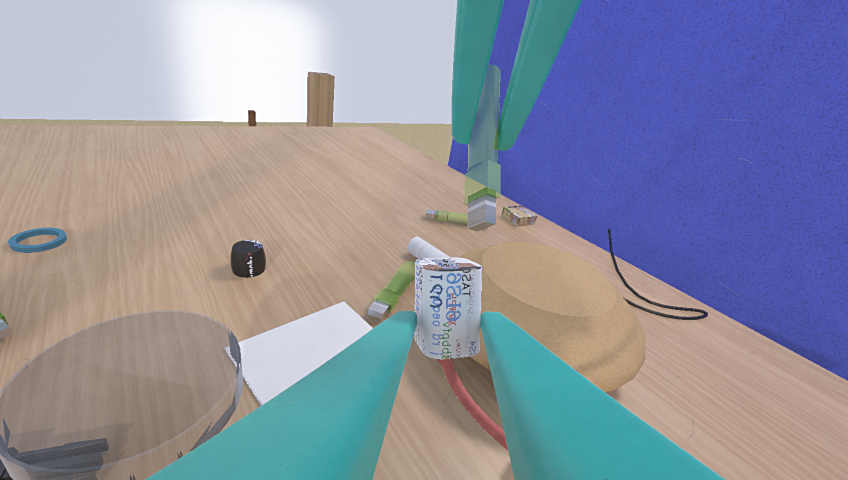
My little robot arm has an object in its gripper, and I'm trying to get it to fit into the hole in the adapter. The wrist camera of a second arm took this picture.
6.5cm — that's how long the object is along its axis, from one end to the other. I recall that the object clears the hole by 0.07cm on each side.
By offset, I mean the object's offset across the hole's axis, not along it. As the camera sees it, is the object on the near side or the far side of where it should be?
the far side
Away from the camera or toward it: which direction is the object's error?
Away from the camera.
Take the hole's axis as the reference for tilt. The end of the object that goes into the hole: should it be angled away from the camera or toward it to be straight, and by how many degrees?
Away from the camera, 25°
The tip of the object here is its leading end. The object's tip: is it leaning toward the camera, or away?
toward
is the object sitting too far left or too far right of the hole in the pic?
too far right
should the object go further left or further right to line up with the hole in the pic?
further left
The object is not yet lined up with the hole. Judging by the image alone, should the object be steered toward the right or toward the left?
Toward the left
